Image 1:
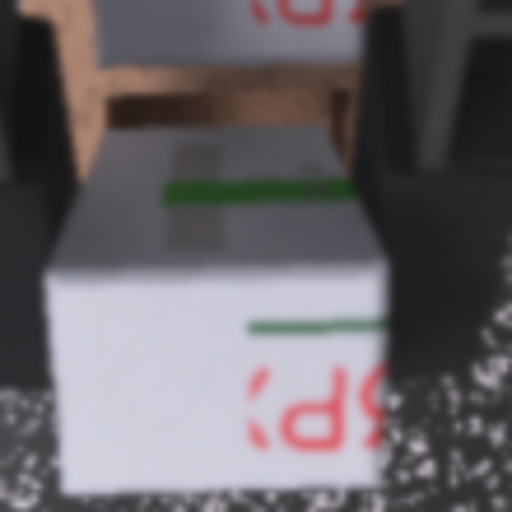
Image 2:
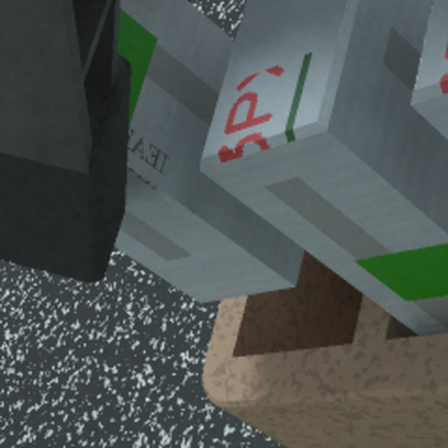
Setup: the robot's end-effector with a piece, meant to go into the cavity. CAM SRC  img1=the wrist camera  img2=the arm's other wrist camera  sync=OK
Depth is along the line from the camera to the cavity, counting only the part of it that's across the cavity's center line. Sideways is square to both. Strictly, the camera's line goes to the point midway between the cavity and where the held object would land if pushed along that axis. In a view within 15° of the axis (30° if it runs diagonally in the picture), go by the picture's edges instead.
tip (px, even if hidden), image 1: (215,203)
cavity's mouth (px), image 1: (227,184)
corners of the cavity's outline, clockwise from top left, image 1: (103,94), (348,87), (345,269), (113,275)
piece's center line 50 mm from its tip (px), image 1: (218,358)
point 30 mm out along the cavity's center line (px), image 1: (232,254)
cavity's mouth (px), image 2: (310,259)
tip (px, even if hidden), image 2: (270,219)
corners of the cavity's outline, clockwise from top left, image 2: (275,188), (393,156), (352,343), (231,357)
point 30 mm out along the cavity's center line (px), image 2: (133,126)
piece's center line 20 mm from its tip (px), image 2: (150,128)
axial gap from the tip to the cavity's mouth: 7.6 mm
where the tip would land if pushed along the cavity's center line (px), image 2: (310,250)
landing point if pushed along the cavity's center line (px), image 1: (214,188)
